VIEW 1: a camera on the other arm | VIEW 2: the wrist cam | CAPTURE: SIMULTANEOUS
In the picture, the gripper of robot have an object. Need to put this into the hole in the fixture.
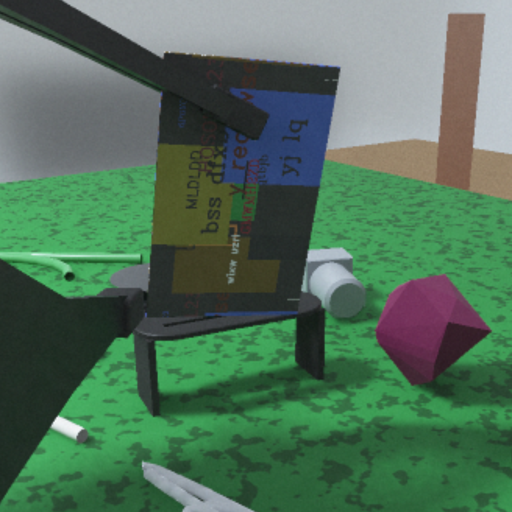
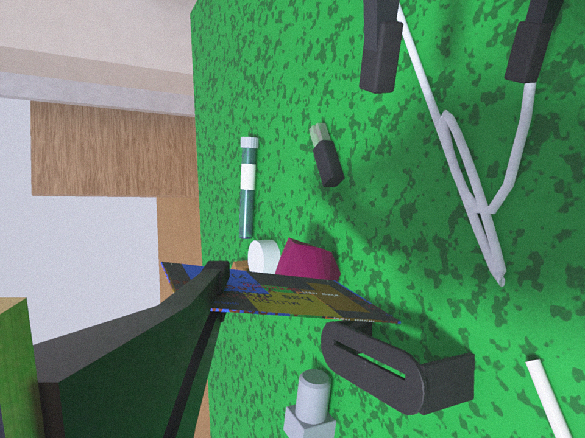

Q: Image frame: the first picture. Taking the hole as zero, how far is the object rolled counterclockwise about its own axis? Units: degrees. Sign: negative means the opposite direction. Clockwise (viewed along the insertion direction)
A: -7.9
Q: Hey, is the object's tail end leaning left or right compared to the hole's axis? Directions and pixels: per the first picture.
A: right
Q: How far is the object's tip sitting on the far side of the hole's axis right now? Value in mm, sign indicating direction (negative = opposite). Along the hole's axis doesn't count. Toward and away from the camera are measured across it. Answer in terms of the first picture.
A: -37.7
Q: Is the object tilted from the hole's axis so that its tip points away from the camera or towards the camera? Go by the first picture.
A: away
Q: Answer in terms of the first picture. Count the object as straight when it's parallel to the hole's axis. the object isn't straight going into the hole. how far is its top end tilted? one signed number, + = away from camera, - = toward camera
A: -7.1°
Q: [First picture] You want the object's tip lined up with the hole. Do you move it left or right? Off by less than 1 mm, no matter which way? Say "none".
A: right
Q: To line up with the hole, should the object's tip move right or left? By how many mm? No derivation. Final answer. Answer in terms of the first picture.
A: right, 2.7 mm
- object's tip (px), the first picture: (223, 315)
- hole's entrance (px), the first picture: (230, 313)
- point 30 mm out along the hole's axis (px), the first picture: (228, 241)
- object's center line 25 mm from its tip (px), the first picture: (231, 249)
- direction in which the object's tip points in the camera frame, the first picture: [-0.13, 0.87, 0.48]
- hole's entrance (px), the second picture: (364, 357)
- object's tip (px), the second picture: (364, 299)
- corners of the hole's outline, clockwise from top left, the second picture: (333, 339), (405, 374), (404, 380), (333, 344)
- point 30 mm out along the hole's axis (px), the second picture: (313, 368)
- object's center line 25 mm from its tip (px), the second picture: (315, 295)
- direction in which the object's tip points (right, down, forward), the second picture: [0.90, 0.15, 0.41]
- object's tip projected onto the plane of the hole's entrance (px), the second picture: (388, 296)
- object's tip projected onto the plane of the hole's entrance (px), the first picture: (225, 352)
